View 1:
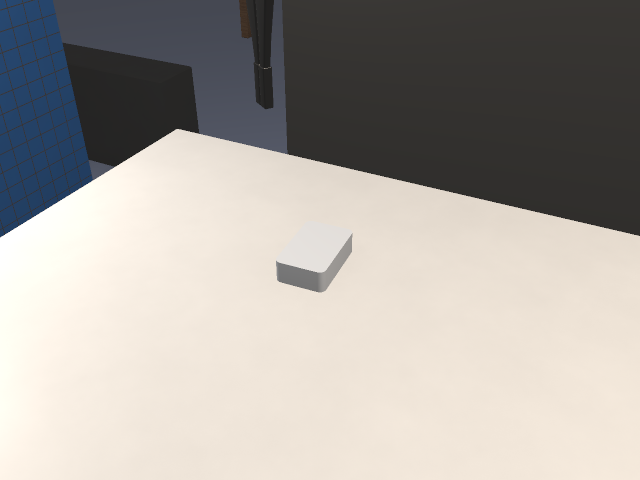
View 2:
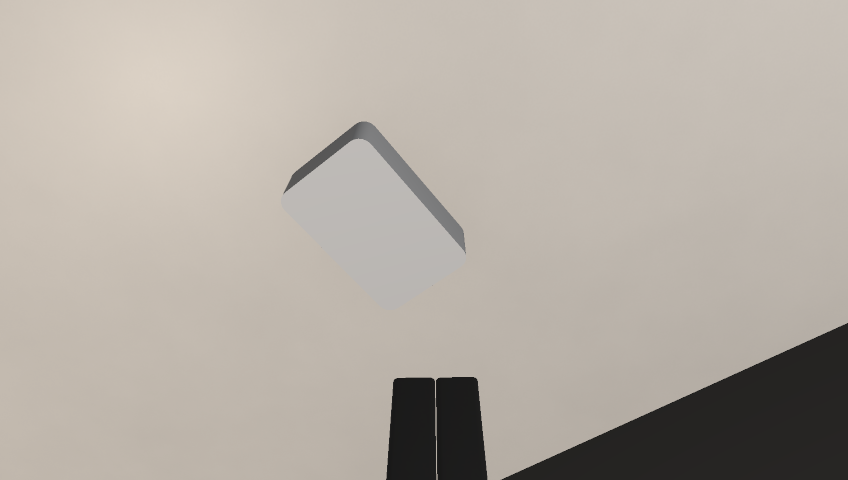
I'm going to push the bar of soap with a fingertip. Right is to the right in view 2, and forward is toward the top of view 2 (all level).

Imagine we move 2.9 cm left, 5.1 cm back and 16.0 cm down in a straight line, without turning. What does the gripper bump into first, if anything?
The bar of soap
